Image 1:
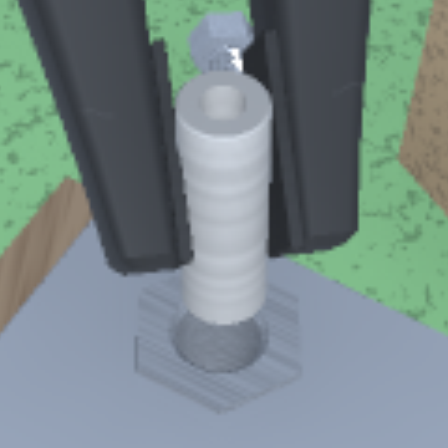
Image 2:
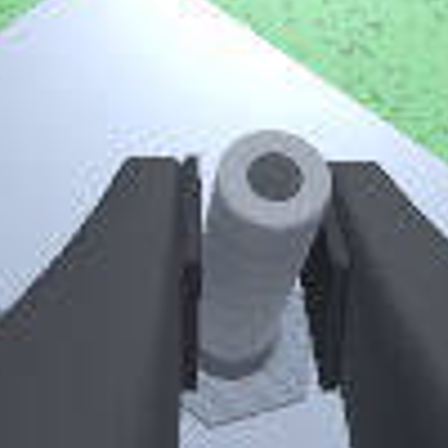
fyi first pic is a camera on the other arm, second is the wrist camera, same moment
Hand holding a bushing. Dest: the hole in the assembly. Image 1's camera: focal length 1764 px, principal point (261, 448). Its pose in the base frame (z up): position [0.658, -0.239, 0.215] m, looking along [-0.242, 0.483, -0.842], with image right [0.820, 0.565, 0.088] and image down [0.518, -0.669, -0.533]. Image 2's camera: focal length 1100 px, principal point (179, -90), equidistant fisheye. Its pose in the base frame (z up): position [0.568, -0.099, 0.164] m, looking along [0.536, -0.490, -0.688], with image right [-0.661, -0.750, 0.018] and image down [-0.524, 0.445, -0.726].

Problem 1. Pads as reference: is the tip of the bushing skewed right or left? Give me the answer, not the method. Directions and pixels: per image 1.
Right
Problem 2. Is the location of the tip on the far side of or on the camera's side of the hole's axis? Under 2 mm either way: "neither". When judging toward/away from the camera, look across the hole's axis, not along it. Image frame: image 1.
neither
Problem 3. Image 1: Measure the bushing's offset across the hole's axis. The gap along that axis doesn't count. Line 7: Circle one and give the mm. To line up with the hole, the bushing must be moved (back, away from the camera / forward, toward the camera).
Forward, toward the camera, 0.9 mm
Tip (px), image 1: (223, 290)
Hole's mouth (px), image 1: (219, 331)
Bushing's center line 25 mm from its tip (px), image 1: (223, 129)
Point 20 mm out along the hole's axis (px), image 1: (232, 216)
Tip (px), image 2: (231, 318)
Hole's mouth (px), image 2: (229, 336)
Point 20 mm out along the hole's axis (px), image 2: (242, 246)
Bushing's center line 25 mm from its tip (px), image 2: (268, 198)
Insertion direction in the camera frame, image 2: [-0.02, 0.73, 0.69]
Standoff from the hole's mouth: 6.4 mm
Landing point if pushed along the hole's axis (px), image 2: (227, 343)
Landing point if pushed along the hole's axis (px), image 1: (219, 325)
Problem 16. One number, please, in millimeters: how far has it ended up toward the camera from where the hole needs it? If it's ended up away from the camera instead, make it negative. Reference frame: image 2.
+0.9 mm
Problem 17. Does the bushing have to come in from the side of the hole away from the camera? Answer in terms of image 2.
No
